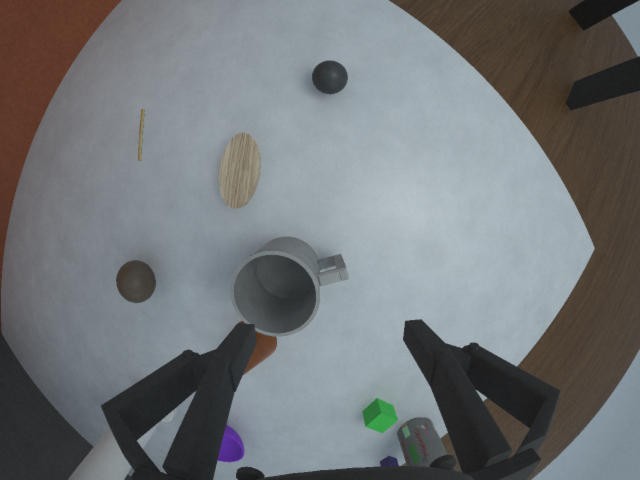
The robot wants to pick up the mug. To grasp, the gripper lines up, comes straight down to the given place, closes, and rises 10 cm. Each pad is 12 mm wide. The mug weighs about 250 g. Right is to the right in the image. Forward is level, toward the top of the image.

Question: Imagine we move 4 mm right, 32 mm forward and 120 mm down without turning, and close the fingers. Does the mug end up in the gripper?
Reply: No

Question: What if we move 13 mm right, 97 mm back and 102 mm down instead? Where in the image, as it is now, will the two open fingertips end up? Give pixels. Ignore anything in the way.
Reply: (299, 370) and (376, 367)

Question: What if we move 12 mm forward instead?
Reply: (253, 314) and (406, 310)

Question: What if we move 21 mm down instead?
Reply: (263, 318) and (393, 315)

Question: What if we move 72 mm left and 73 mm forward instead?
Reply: (131, 200) and (262, 190)

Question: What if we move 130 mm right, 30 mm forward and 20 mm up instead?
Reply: (512, 285) and (589, 273)

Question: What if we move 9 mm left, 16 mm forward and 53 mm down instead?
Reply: (258, 278) and (370, 277)

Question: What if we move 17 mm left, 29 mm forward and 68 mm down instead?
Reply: (251, 255) and (357, 253)

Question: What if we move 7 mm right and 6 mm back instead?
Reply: (268, 344) and (413, 339)
